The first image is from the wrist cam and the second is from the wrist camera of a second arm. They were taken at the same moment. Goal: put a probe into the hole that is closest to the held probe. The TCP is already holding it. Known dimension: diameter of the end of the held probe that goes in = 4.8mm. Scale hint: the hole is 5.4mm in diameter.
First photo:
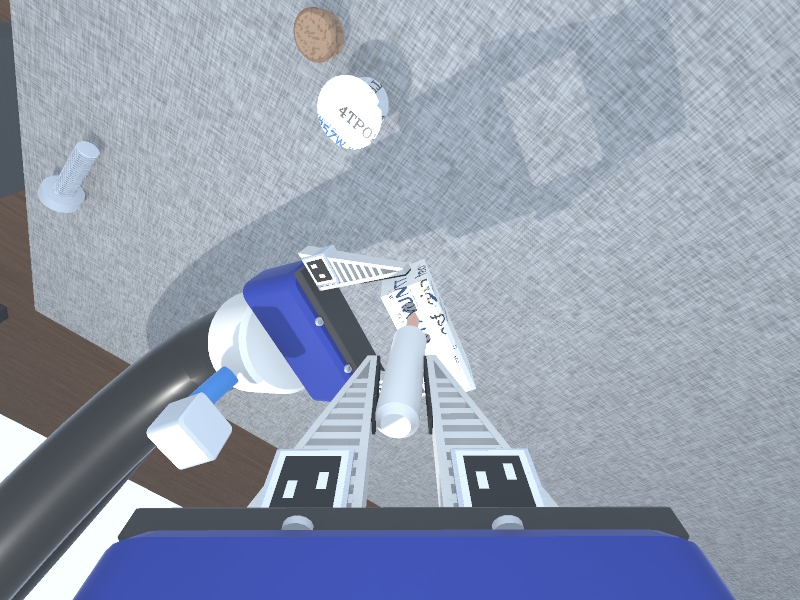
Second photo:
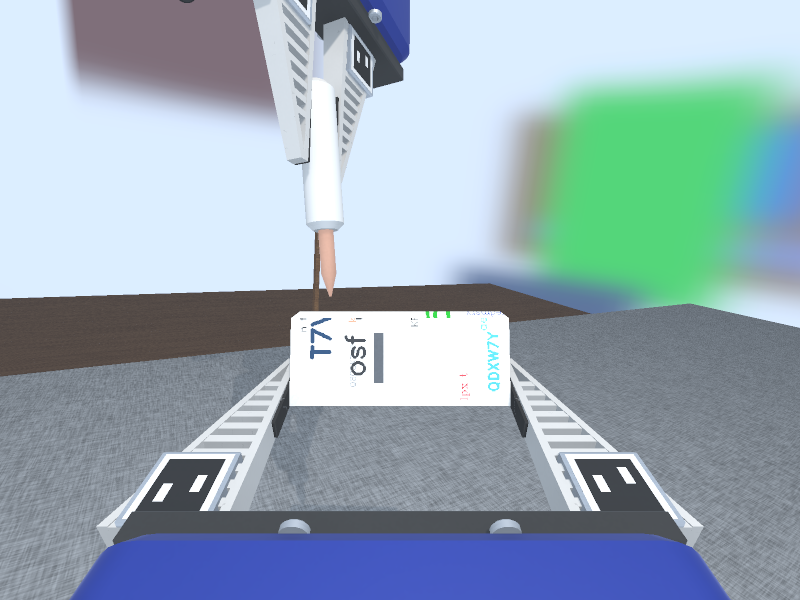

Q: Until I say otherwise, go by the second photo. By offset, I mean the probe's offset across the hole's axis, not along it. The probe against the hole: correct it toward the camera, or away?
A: toward the camera

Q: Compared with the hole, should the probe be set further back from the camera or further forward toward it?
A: Further forward

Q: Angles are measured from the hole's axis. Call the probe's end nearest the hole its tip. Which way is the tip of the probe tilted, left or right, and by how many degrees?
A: Right, 5 degrees

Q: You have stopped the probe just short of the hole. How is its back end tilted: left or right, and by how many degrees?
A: Left, 5°

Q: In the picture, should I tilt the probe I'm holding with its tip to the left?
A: Yes

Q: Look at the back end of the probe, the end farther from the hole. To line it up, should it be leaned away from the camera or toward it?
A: Away
